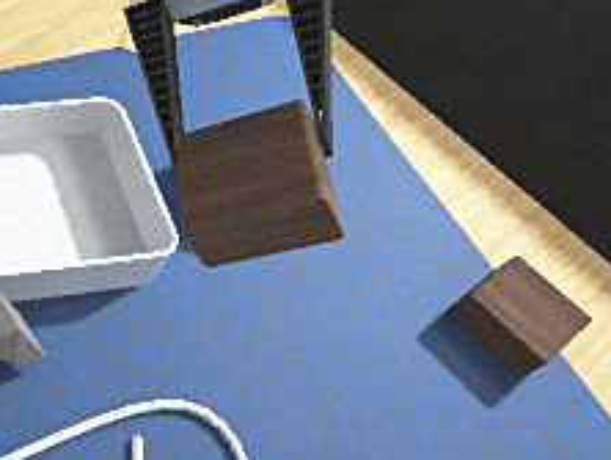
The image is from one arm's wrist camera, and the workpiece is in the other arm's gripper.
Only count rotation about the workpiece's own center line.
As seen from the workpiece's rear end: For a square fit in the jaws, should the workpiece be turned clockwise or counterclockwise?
counterclockwise
